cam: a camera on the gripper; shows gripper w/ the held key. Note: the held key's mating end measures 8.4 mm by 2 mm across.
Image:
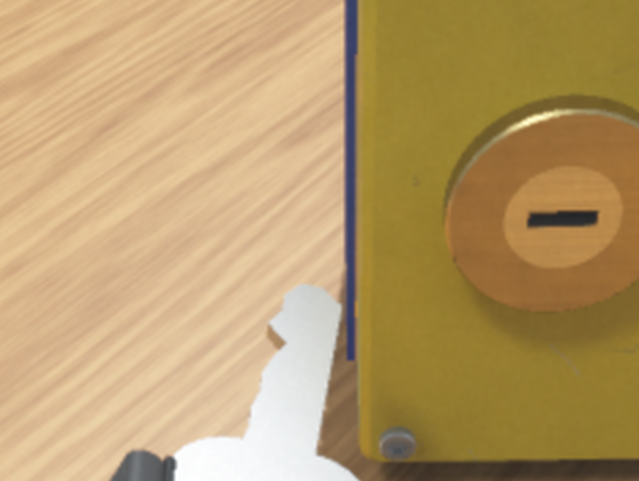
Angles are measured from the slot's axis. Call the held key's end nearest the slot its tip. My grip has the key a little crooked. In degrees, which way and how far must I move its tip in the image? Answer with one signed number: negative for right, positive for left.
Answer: 7°
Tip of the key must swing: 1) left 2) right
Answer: 1
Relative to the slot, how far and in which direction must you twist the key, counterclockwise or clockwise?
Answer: Twist it 11° counterclockwise.
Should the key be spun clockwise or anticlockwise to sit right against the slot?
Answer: anticlockwise
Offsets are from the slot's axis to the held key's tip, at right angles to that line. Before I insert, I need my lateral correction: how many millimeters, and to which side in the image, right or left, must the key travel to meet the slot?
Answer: 31.7 mm, right
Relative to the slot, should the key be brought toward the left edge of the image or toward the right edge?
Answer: It should be brought toward the right edge.
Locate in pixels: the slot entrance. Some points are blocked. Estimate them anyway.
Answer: (562, 218)
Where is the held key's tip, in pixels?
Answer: (310, 292)
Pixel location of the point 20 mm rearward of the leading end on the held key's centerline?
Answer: (288, 391)
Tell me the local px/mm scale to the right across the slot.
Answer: 8.3
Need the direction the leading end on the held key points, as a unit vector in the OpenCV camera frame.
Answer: [0.17, -0.70, 0.69]
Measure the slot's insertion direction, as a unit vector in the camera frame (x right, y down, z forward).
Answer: [0.05, -0.71, 0.70]
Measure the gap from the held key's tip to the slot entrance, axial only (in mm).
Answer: 7.3
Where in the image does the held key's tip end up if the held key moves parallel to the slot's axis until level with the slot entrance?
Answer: (310, 259)
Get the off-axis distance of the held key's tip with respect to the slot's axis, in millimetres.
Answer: 31.7
